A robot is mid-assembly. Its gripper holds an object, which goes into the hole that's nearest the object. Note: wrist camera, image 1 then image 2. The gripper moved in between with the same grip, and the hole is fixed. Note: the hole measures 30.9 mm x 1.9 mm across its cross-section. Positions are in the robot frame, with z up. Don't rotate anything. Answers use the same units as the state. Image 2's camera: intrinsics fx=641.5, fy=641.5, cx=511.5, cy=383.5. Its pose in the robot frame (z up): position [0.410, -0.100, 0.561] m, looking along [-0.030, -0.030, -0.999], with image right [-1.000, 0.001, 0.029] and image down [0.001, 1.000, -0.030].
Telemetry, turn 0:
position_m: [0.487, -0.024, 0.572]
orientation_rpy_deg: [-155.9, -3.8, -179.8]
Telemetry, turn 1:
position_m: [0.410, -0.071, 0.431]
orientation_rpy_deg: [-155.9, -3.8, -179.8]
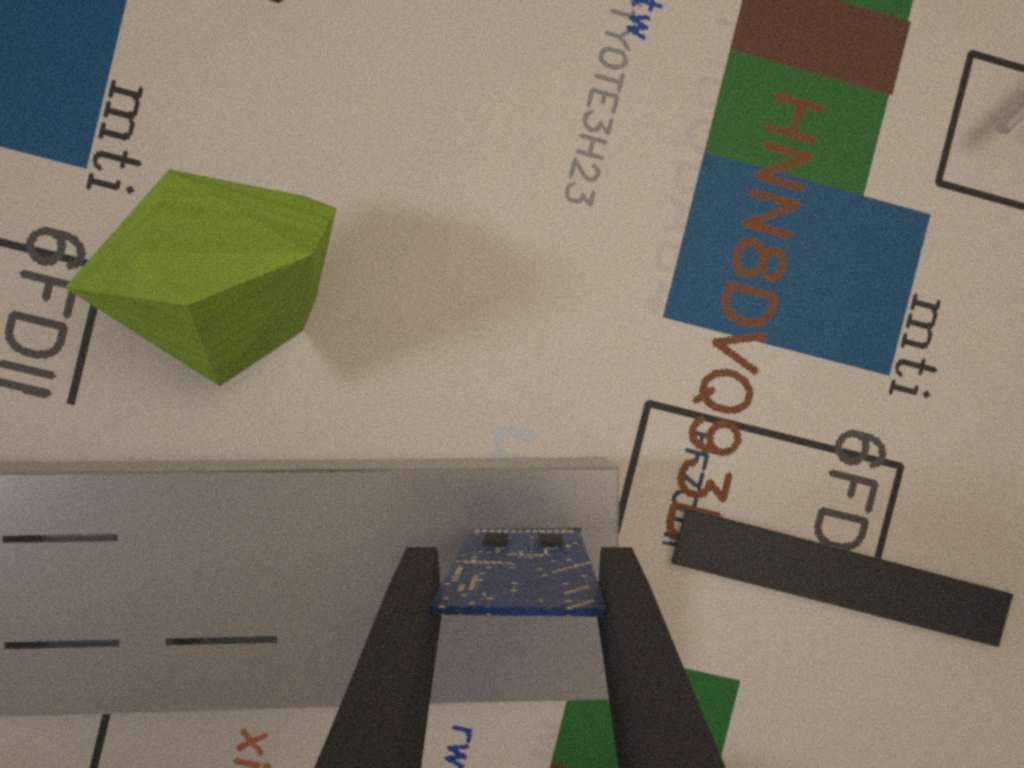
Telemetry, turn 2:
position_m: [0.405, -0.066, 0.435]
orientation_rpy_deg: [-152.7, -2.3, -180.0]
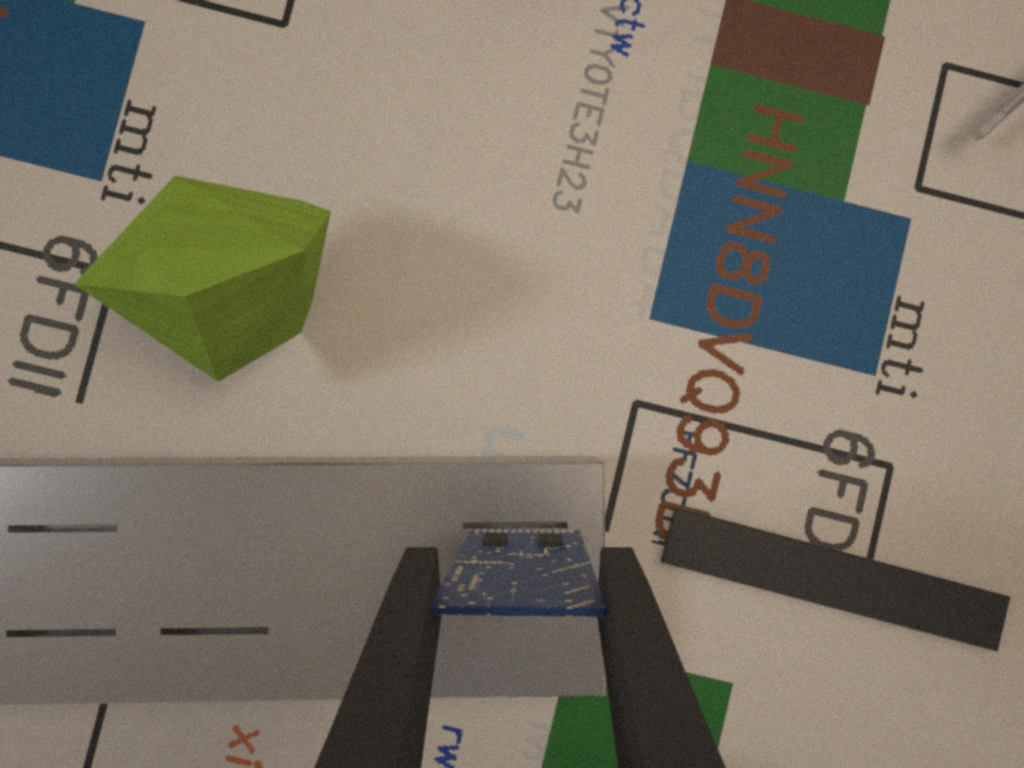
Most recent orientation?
[-152.7, -2.3, -180.0]
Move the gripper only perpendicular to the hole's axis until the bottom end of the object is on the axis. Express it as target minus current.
[0.002, 0.000, 0.000]
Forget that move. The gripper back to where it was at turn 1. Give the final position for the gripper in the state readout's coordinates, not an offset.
[0.410, -0.071, 0.431]
